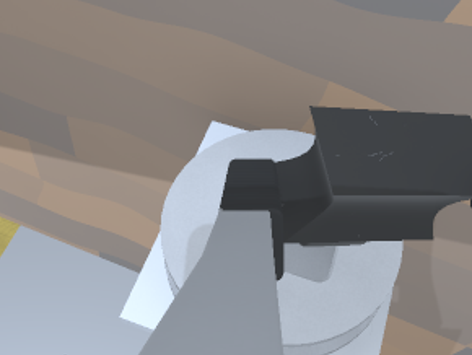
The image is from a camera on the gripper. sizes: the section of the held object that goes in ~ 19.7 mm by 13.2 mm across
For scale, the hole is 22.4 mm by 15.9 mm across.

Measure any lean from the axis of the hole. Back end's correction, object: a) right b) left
b
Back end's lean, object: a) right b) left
a
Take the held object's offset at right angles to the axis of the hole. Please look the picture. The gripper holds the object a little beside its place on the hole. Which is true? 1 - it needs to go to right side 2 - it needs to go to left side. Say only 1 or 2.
2
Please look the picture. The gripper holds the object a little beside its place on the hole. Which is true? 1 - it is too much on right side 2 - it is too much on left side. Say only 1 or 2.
1
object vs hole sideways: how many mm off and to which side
5 mm, right
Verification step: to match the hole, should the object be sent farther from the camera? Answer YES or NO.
YES
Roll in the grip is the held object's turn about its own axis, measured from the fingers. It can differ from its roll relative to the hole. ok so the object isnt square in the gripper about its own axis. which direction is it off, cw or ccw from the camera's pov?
ccw
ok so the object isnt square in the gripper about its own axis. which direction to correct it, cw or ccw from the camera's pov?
cw
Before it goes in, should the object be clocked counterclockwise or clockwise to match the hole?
clockwise
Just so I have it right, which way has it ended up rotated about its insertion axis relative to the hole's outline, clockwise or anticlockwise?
Anticlockwise
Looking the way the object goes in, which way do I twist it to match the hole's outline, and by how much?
Clockwise, 30°
